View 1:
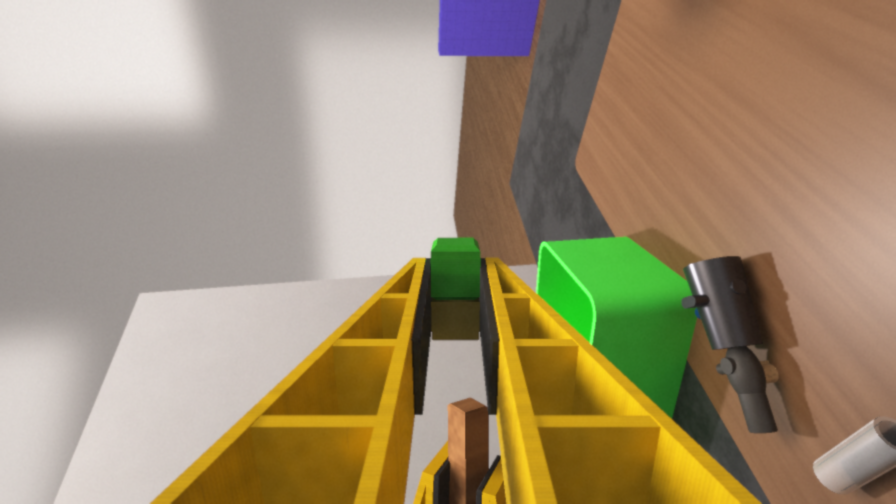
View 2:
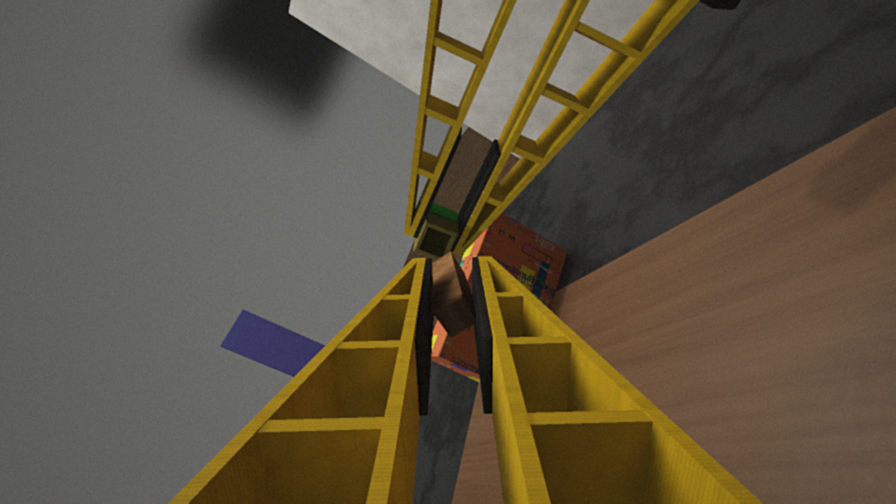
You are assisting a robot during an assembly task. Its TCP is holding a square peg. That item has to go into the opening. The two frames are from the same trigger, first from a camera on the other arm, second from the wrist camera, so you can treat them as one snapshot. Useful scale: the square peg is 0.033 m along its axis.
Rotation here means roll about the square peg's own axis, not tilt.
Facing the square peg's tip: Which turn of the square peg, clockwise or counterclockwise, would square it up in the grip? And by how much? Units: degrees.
31° counterclockwise
